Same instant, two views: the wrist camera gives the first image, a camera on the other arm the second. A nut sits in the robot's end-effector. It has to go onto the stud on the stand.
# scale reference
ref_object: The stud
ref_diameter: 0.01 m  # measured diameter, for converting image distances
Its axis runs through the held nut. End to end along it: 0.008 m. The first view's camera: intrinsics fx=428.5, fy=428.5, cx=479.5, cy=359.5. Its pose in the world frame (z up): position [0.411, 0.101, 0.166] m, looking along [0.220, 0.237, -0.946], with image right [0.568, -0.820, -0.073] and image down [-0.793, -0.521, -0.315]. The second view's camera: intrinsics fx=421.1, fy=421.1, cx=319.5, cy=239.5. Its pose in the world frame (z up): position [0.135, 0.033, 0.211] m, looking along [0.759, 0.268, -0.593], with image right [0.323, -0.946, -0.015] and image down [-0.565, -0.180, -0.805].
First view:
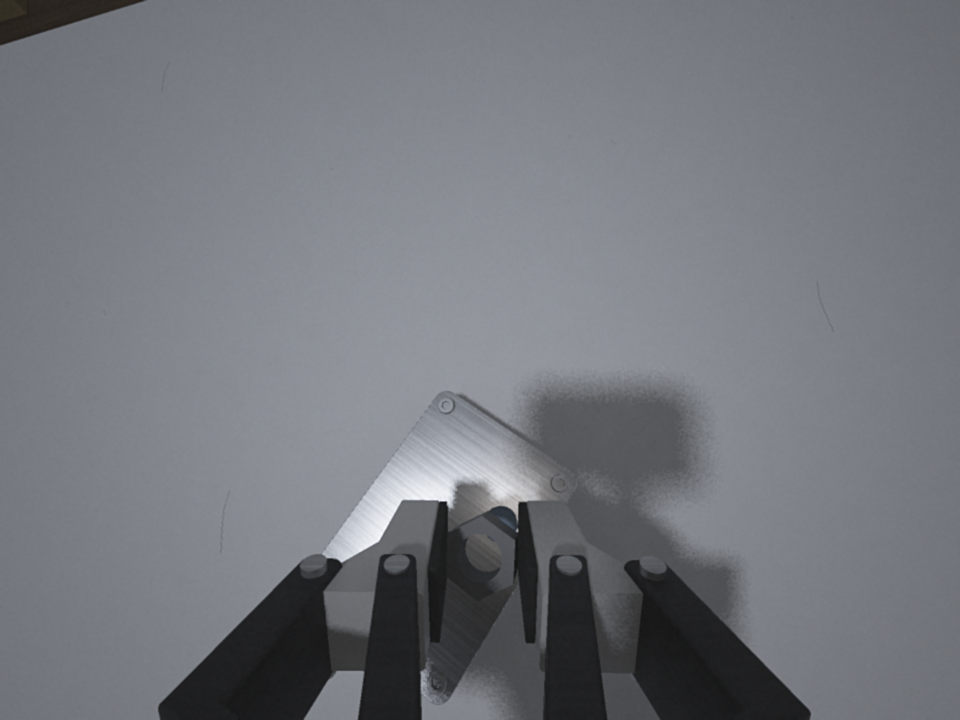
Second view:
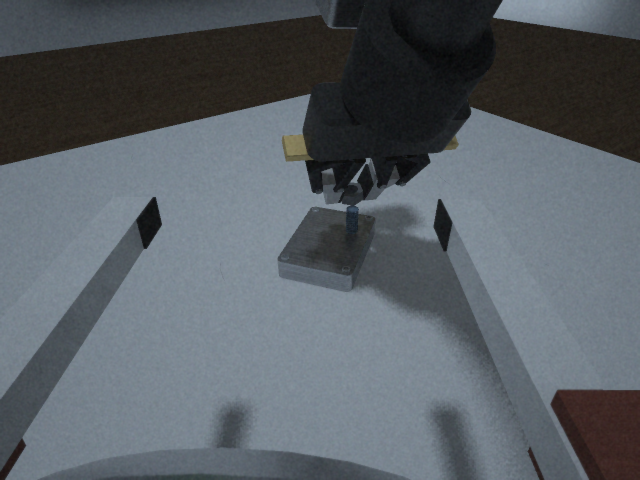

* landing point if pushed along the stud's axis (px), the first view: (488, 544)
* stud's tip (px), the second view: (352, 208)
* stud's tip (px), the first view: (500, 524)
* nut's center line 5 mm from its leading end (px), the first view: (482, 554)
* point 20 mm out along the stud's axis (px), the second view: (353, 185)
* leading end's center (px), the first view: (486, 549)
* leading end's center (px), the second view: (351, 198)
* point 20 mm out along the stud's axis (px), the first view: (497, 528)
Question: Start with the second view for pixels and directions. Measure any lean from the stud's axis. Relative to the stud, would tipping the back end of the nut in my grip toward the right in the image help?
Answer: Yes
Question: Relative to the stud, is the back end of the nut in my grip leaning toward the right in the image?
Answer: No
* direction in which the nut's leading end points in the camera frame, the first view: [0.19, 0.19, 0.96]
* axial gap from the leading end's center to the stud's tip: 12.7 mm
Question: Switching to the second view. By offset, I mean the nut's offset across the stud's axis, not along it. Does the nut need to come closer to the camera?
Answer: No.
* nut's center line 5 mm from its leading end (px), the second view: (350, 193)
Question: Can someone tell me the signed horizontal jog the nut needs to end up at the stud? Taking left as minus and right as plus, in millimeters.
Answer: +1.2 mm
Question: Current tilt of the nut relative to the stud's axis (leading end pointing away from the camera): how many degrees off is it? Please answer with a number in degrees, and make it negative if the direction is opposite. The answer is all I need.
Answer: 9
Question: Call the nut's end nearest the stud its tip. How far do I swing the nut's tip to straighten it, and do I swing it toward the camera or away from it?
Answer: 9°, toward the camera
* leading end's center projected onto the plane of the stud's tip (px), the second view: (350, 212)
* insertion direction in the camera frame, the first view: [0.07, 0.31, 0.95]
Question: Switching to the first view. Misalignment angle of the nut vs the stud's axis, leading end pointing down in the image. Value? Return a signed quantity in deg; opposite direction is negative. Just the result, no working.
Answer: -7
